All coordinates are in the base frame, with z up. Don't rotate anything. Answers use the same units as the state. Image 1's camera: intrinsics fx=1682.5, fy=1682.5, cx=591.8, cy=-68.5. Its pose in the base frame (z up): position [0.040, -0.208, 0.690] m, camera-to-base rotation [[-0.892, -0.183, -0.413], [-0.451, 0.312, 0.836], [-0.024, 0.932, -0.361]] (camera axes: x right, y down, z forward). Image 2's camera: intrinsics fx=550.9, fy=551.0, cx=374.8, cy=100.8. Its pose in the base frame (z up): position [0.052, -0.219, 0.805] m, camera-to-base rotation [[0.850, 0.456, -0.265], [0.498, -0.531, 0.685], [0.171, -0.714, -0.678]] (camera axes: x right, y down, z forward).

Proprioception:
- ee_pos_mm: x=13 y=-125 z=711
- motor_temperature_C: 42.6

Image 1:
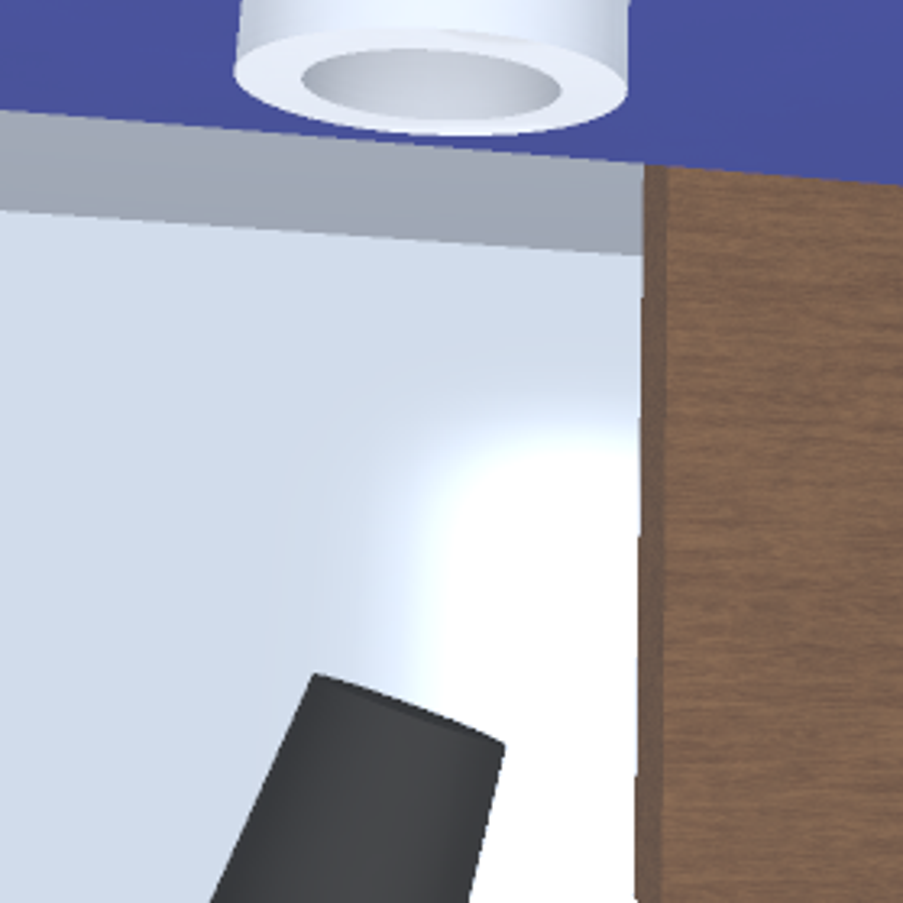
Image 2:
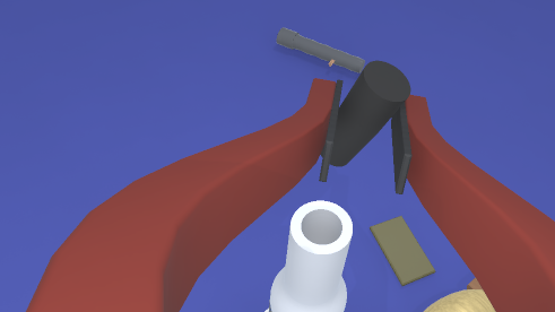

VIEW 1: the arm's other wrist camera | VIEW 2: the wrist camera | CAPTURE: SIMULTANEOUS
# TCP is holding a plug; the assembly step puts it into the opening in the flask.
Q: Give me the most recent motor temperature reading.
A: 42.6 C
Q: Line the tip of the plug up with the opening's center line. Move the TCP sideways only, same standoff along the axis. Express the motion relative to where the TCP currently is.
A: x=3 y=-5 z=0
